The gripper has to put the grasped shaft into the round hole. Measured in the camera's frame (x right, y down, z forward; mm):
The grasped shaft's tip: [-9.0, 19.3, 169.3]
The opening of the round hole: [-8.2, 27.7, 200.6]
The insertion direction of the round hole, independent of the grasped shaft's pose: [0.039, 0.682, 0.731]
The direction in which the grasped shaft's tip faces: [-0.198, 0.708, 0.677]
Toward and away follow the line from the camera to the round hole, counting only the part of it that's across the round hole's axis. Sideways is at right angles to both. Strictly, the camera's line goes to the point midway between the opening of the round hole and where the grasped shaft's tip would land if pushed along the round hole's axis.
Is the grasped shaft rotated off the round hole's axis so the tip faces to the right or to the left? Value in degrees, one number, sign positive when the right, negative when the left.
-14

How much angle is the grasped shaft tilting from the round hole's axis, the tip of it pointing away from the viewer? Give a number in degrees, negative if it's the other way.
-1

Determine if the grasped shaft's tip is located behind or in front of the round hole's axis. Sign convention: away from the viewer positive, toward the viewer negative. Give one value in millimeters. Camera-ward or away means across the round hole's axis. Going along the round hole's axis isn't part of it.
-15.1

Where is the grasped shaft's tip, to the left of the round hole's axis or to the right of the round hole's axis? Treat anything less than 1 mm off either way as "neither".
left
